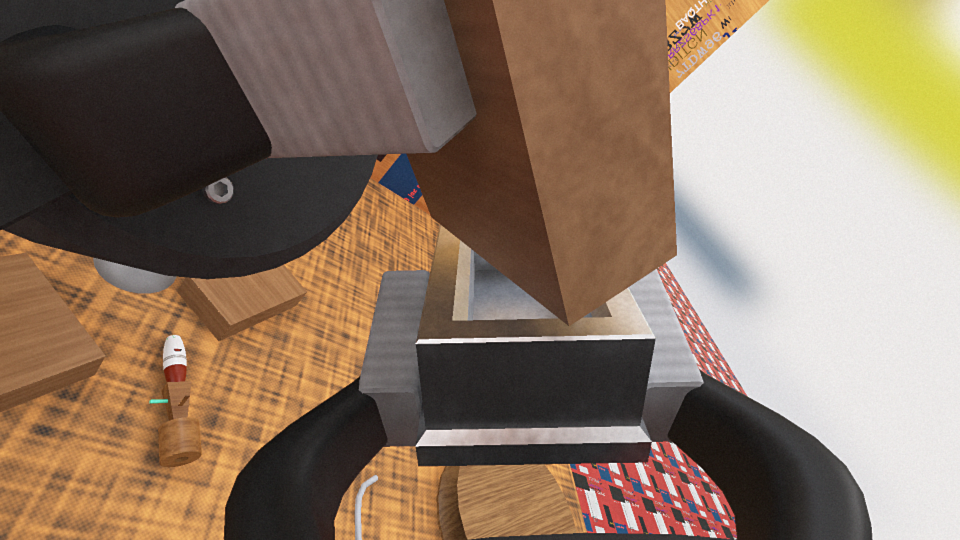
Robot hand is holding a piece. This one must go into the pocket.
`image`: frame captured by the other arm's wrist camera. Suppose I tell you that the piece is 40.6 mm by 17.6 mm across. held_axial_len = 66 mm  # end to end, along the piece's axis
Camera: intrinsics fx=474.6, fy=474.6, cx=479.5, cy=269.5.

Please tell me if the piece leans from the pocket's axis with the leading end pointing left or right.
Right
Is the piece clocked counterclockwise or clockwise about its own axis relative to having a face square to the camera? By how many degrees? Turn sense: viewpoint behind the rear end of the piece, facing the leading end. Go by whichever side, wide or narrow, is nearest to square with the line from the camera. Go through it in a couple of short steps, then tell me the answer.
Across its leading end, its midline runs from (485, 260) to (575, 208)
Square to the camera, that would run from (477, 247) to (587, 218)
So it's rolled about 27° counterclockwise
So: 27° counterclockwise
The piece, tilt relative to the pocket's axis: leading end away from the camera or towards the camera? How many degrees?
9° away
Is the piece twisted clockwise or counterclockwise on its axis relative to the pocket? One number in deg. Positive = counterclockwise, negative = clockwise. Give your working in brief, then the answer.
Across its leading end, its midline runs from (485, 260) to (575, 208)
Matched to the pocket, that would run from (477, 246) to (588, 219)
So it's rolled about 29° counterclockwise
So: 29
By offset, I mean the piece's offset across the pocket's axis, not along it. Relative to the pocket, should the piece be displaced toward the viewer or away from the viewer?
Away from the viewer
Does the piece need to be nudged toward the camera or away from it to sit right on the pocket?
Away from it
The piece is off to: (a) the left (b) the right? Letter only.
b
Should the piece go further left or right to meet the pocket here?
left
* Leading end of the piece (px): (532, 233)
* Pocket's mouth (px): (520, 248)
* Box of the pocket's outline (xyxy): [466, 207, 594, 312]
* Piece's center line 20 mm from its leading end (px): (500, 109)
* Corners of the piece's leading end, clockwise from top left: (431, 217), (509, 176), (677, 255), (569, 327)
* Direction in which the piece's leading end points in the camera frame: [0.27, 0.78, 0.57]
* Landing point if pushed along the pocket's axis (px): (531, 275)
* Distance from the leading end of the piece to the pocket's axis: 10.3 mm
